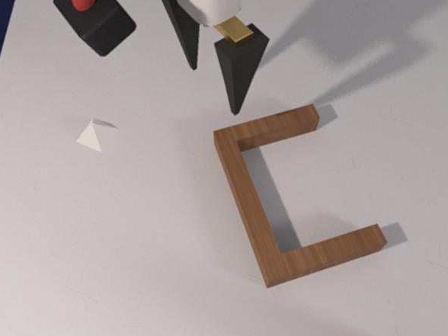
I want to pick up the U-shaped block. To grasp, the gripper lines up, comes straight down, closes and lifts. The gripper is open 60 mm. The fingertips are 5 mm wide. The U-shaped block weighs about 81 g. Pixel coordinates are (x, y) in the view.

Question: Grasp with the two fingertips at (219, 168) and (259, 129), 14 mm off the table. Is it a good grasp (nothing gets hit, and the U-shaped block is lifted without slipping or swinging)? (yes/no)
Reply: no
